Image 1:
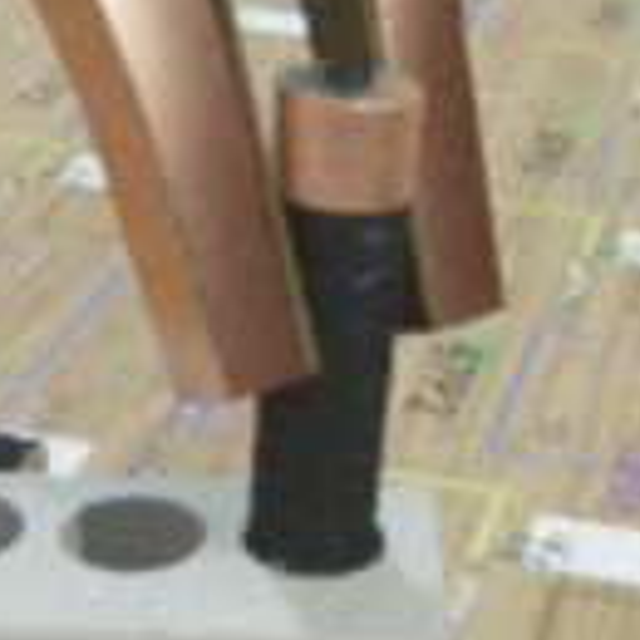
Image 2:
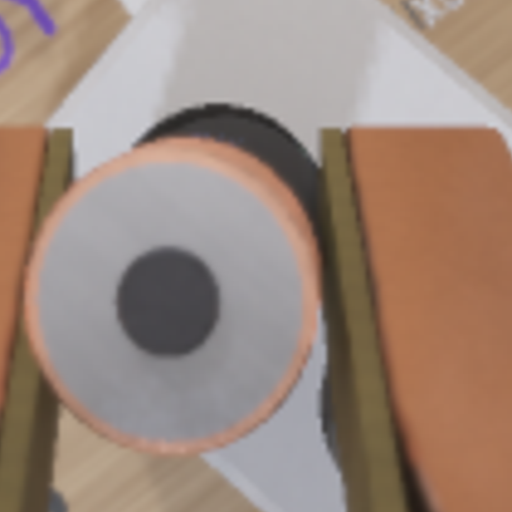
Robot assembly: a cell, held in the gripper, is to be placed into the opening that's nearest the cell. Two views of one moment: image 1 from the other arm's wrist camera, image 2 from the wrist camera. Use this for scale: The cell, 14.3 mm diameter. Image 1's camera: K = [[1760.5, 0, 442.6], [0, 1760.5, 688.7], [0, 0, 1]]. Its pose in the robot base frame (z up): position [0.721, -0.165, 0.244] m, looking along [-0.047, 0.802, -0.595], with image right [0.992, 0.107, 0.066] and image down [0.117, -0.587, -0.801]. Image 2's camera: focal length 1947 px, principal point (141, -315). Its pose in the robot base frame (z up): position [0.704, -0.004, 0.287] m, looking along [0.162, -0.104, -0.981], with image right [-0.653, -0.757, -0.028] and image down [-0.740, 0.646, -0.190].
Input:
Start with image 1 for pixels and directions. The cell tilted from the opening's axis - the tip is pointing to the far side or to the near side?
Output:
near side
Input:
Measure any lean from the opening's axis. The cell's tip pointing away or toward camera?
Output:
toward
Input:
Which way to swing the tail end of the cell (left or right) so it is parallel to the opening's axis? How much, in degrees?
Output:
left, 3°
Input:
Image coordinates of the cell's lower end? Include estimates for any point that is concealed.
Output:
(310, 536)
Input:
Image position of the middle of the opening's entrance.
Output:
(314, 538)
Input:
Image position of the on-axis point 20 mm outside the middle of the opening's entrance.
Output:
(318, 377)
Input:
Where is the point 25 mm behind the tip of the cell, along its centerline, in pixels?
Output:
(328, 325)
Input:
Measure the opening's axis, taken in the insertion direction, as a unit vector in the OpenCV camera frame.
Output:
[-0.07, 0.80, 0.60]
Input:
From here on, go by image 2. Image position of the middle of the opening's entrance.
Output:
(219, 218)
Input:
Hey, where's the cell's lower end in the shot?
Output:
(227, 216)
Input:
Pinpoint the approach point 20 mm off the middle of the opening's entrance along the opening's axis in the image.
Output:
(222, 242)
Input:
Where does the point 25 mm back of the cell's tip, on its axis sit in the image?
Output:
(204, 249)
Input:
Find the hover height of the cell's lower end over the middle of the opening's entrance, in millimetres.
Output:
1 mm
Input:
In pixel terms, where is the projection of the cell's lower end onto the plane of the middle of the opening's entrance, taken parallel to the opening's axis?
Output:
(227, 216)
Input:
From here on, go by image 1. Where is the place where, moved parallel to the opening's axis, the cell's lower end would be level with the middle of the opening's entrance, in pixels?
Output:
(310, 541)
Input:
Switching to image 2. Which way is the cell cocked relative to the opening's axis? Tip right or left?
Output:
right
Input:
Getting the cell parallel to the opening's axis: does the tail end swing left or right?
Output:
right
